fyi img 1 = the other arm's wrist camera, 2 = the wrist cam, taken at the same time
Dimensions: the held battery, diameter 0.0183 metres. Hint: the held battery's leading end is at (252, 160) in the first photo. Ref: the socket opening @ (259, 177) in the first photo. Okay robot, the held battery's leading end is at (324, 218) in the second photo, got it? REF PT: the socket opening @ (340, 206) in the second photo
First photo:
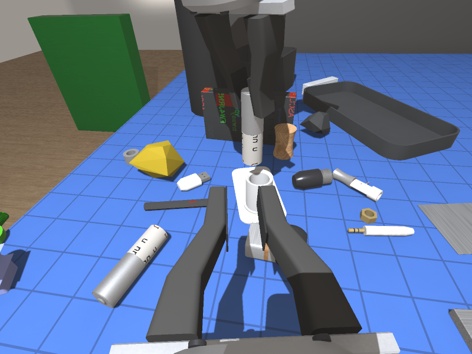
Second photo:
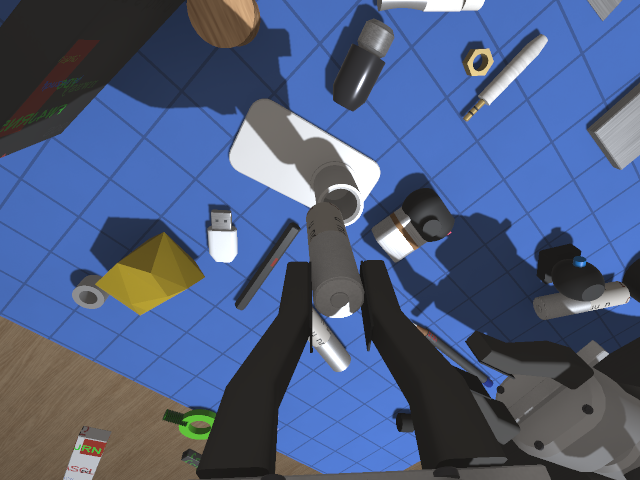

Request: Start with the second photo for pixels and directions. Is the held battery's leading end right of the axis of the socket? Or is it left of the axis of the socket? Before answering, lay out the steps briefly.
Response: Tip at (324, 218), socket at (340, 206)
Gap along the axis ≈ 13.9 mm
Pushed straight in, it lands at (321, 207)
Its miss has a component of 18.2 px left
Scale that way ≈ 1.84 px/mm
Offset = 18.2 / 1.84 = 9.9 mm
So: left

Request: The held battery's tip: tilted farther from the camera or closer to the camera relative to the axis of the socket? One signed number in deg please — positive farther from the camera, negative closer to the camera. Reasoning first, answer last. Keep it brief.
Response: If it were straight, the held battery would be seen about 26° from end-on
It's seen about 26° from end-on
Its rear end leans 26 - 26 = 0°
So: 0
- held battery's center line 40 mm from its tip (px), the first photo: (252, 120)
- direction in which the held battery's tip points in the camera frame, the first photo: [0.03, 0.79, 0.61]
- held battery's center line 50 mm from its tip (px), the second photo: (334, 274)
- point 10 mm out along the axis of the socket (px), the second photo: (342, 214)
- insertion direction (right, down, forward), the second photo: [-0.09, -0.49, 0.86]
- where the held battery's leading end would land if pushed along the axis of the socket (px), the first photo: (252, 172)
